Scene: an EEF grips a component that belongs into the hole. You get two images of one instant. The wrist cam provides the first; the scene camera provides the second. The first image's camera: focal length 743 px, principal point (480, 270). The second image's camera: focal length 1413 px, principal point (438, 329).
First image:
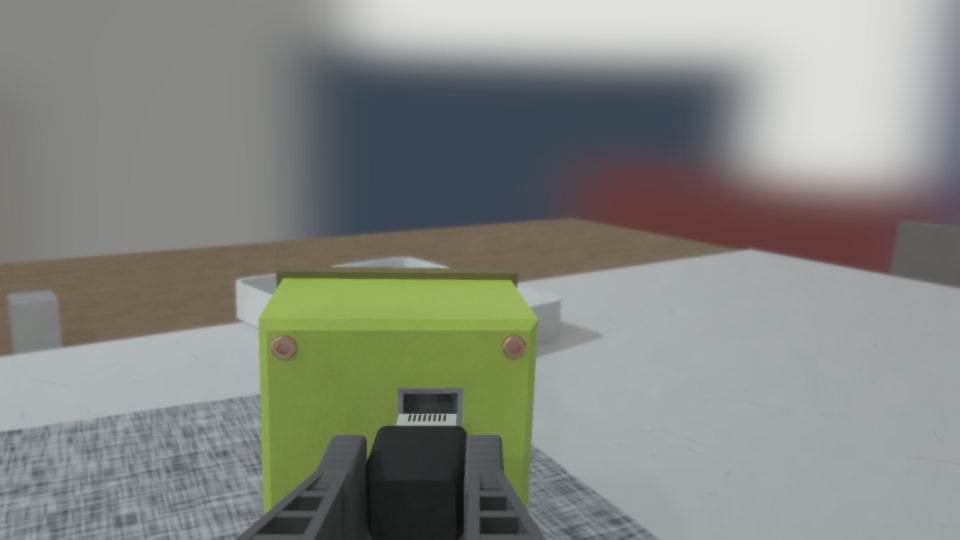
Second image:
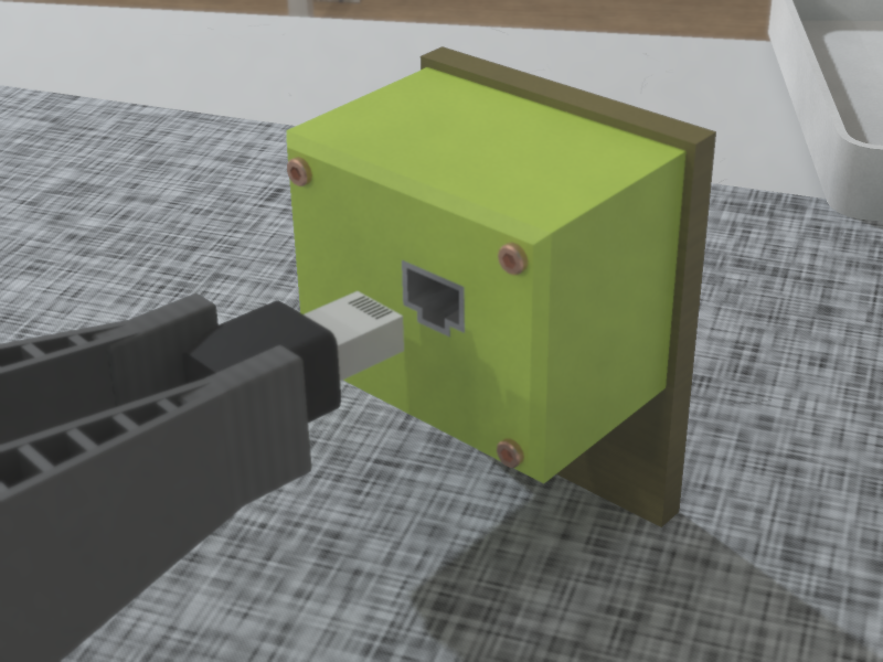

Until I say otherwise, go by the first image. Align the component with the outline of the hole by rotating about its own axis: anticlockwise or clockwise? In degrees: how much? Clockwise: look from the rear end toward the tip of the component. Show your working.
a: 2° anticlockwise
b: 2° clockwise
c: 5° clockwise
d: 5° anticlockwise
Across its tip, its midline runs from (399, 429) to (456, 429)
Matched to the hole, that would run from (399, 428) to (456, 429)
So it's rolled about 2° anticlockwise
Final answer: b
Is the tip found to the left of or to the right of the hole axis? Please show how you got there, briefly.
Tip at (428, 429), hole at (430, 408)
Gap along the axis ≈ 11.7 mm
Pushed straight in, it lands at (425, 406)
Its miss has a component of 4.6 px to the left
Scale that way ≈ 4.61 px/mm
Offset = 4.6 / 4.61 = 1.0 mm
Final answer: left
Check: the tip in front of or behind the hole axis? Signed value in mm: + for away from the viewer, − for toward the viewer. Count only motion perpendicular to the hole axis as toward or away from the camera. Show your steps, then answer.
The first image: tip at (428, 429), hole at (430, 408)
The second image: tip at (381, 320), hole at (433, 296)
Let g be the gap along the axis, d the offset away from the first image's camera, and s the offset to the right in the first image
s ≈ -1.0 mm
In the first image it looks 4.1 mm out along the axis: 0.39 g + 0.92 d + 0.01 s = 4.1
In the second image it looks 9.4 mm out along the axis: 0.77 g + 0.36 d - 0.52 s = 9.4
Solving: g = 11.8 mm, d = -0.5 mm
Final answer: -0.5
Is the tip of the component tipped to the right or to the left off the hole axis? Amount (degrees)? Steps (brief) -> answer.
Tip at (428, 429)
30 mm back along its center line: (415, 502)
If it were straight, that would be at (437, 506)
The difference has a component of 21.1 px to the left
At about 6.17 px/mm, that's 21.1 / 6.17 = 3.4 mm
Its rear end leans asin(3.4 / 30) = 7° that way, so its tip points to the right
Final answer: right, 7°
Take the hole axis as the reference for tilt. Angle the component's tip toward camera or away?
toward
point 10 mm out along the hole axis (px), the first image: (432, 427)
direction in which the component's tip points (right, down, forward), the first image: [0.00, -0.19, 0.98]
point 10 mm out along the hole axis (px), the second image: (393, 320)
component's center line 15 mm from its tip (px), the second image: (309, 352)
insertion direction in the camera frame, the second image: [0.66, -0.42, 0.63]
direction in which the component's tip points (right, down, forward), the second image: [0.74, -0.35, 0.57]
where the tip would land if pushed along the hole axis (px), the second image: (428, 292)
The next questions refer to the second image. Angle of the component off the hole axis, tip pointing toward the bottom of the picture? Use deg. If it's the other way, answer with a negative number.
5
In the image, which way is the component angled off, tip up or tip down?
Tip down
